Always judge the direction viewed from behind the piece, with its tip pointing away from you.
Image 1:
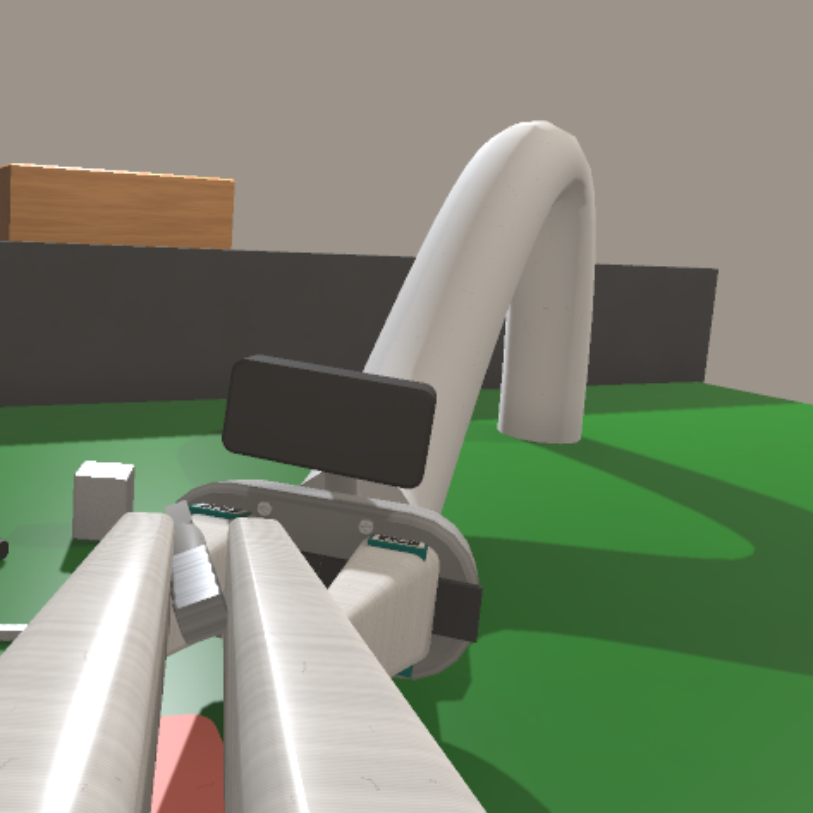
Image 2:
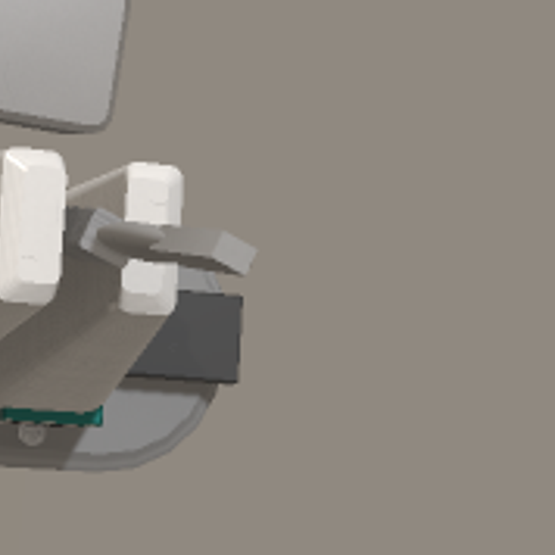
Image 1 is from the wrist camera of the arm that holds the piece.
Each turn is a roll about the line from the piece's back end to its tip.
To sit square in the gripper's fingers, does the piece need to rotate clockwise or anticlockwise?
clockwise
